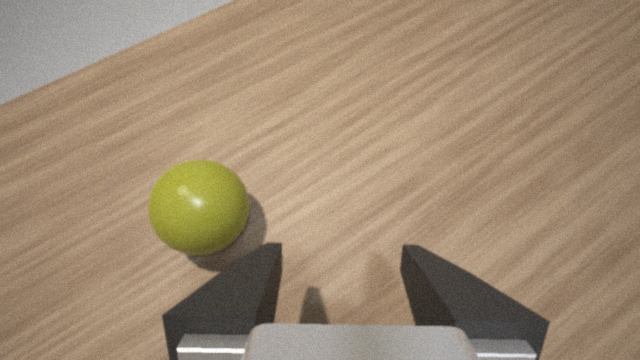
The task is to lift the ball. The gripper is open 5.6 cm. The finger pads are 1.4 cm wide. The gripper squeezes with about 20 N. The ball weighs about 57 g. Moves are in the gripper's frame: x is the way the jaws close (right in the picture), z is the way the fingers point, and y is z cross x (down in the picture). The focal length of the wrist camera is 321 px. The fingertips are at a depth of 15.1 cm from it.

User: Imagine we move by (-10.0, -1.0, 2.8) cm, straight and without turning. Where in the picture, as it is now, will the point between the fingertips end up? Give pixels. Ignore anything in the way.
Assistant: (156, 211)

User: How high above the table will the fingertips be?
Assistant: 4.5 cm

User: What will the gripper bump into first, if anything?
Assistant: The ball

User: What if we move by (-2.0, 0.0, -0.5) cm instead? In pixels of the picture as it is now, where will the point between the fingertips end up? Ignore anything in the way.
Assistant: (298, 262)

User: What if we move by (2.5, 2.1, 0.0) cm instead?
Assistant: (391, 294)

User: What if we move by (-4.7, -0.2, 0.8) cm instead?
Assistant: (246, 242)

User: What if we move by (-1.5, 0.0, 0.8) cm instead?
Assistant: (309, 247)

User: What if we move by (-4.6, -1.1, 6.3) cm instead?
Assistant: (265, 188)

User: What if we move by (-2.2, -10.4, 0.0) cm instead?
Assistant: (291, 8)

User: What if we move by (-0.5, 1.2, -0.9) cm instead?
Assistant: (331, 289)

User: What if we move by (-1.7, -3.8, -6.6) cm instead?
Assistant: (291, 265)
